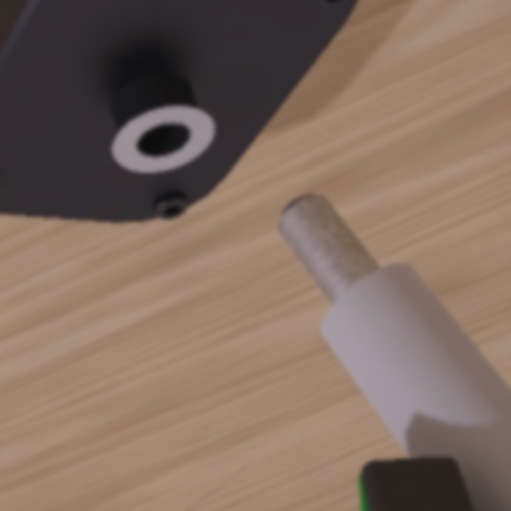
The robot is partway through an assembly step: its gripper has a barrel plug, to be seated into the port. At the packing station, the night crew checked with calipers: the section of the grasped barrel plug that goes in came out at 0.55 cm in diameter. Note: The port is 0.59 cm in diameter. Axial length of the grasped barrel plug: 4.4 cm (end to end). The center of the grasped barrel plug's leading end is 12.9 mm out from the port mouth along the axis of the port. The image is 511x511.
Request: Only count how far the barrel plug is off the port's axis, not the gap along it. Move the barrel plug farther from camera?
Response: Yes

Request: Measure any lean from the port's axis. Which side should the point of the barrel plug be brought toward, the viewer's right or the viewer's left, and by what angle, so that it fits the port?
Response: The viewer's right, 15°

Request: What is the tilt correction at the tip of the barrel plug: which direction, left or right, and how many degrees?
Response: Right, 15°

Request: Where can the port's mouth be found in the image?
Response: (163, 139)

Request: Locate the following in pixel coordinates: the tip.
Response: (297, 208)

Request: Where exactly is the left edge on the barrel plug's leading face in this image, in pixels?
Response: (280, 219)

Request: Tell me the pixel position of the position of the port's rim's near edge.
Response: (157, 124)

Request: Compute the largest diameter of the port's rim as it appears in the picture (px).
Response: 58 px

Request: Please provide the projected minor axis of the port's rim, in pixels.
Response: 33 px

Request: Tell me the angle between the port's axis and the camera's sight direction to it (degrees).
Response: 56 degrees

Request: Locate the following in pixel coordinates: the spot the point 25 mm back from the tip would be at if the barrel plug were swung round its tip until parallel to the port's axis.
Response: (398, 470)

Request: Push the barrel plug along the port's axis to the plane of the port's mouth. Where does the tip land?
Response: (256, 101)
